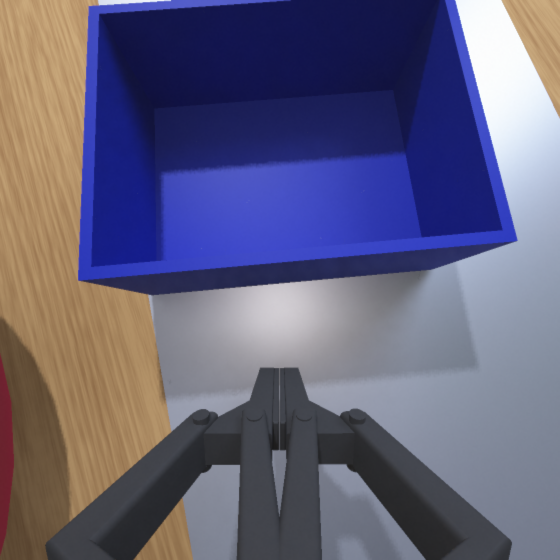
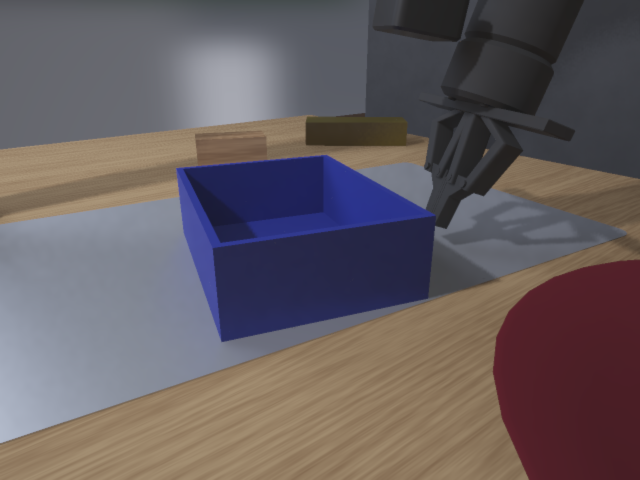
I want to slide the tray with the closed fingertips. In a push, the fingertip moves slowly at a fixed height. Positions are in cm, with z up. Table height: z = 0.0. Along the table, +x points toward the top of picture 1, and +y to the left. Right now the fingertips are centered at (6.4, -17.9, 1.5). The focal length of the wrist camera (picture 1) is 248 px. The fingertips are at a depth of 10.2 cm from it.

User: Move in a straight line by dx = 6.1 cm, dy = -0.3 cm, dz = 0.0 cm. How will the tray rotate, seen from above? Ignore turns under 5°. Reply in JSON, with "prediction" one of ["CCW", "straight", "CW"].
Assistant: {"prediction": "straight"}
